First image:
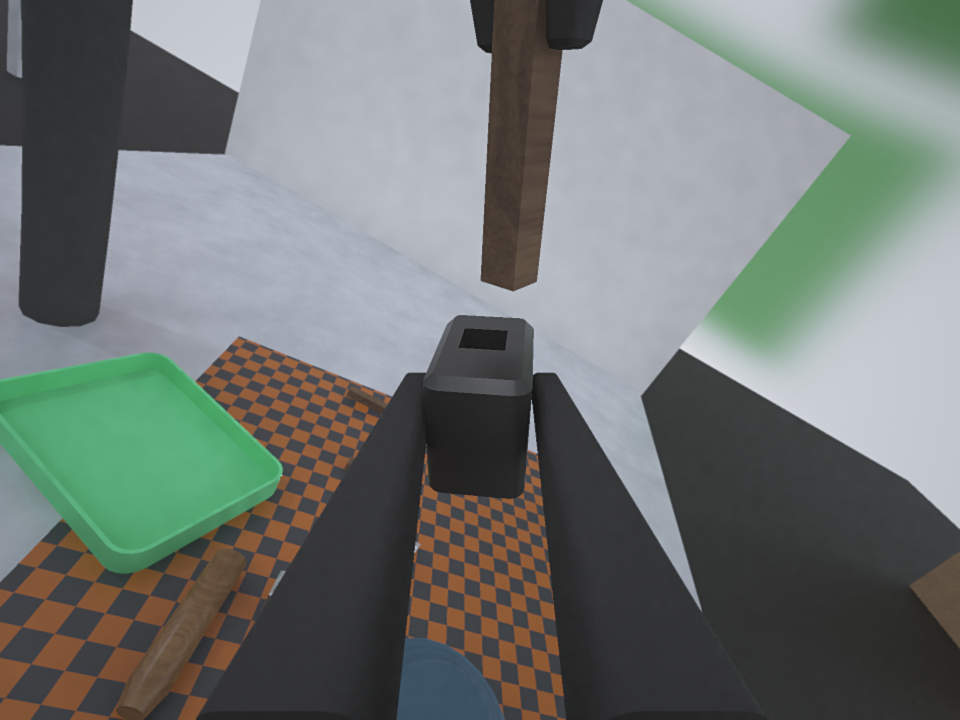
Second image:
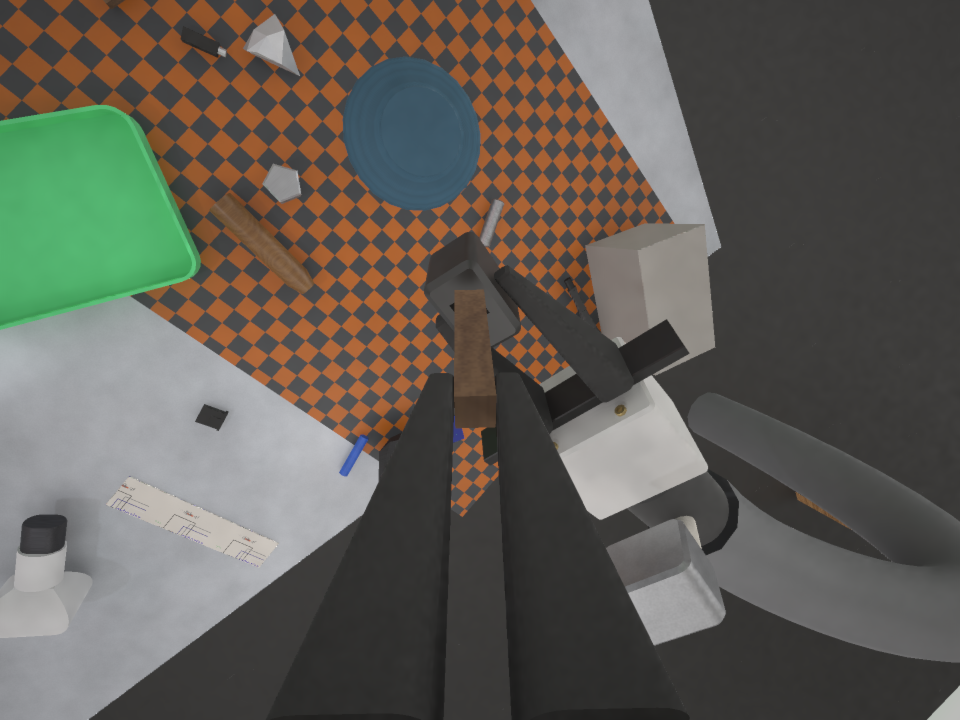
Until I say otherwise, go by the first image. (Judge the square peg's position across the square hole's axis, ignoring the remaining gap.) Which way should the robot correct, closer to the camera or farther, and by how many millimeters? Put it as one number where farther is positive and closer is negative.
-6.7 mm

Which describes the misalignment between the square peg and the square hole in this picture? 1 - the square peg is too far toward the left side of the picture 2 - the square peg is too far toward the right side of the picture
2

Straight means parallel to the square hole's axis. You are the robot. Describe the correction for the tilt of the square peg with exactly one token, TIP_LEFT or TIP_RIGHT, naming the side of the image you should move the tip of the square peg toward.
TIP_RIGHT

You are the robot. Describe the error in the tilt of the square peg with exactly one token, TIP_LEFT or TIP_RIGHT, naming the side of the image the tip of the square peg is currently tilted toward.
TIP_LEFT

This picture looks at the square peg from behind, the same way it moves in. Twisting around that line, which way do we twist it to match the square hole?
Counterclockwise.

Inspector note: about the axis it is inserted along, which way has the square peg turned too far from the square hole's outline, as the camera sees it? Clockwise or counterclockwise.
clockwise

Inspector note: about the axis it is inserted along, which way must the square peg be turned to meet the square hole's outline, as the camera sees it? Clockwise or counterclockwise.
counterclockwise
